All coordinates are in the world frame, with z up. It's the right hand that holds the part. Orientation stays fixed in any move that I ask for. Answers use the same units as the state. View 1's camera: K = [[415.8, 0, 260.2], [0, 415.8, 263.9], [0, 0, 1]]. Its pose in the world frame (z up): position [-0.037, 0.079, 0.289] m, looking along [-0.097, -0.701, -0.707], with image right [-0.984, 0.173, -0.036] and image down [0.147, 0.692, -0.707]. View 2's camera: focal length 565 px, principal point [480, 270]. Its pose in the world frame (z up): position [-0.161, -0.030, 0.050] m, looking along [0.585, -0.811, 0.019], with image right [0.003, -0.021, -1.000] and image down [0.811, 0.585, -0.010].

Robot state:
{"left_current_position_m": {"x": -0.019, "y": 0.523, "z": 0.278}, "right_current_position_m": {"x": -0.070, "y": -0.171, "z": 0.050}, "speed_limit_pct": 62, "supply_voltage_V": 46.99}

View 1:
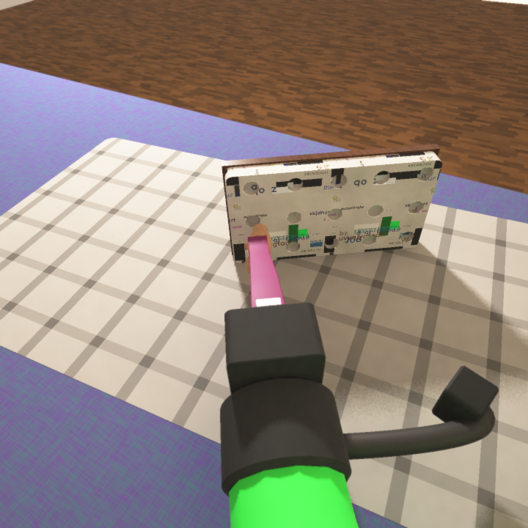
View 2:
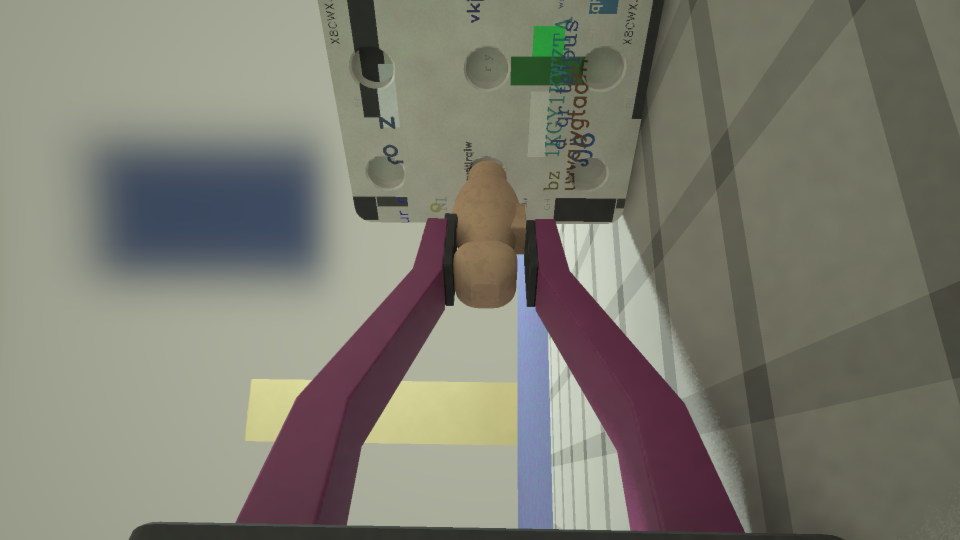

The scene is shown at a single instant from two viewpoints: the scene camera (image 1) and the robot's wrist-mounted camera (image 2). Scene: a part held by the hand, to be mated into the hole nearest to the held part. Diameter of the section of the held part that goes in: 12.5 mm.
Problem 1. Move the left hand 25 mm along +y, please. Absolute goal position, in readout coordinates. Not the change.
{"x": -0.019, "y": 0.548, "z": 0.278}
